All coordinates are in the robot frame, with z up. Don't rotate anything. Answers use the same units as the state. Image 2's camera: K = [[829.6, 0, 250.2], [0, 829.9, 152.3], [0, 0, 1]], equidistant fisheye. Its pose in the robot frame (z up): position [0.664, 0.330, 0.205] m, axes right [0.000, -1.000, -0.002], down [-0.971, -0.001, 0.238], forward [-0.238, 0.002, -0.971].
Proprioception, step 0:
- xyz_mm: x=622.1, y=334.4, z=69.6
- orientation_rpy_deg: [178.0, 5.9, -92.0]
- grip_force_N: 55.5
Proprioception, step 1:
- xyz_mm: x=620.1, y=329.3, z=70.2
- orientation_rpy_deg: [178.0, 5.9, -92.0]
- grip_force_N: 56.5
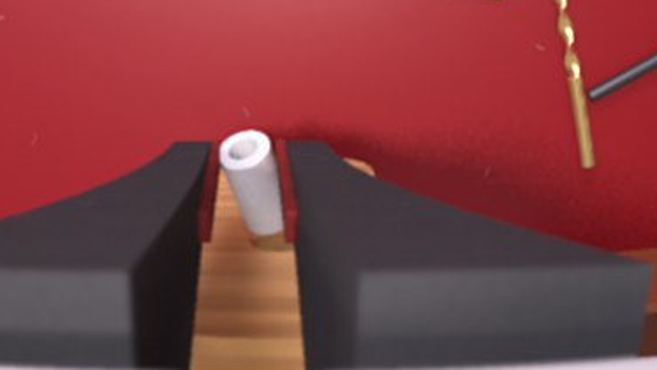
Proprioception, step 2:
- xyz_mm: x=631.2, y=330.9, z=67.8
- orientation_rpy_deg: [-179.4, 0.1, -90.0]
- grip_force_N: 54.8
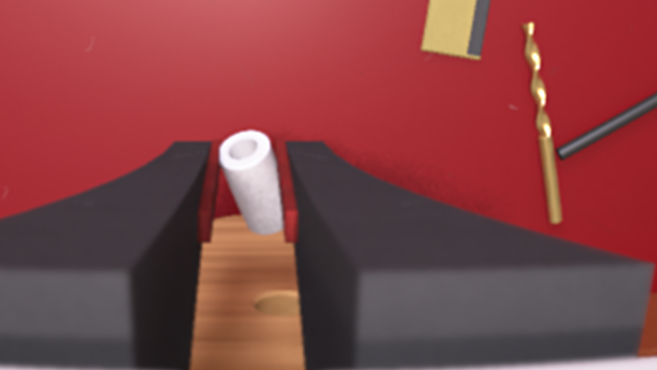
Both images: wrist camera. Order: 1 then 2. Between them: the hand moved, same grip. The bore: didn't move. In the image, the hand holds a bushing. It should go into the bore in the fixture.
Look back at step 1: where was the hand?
x=620.1, y=329.3, z=70.2

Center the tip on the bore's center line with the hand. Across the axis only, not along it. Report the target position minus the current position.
x=0.0, y=-2.5, z=-1.3

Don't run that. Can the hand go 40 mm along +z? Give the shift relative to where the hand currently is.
x=0.0, y=0.0, z=40.0
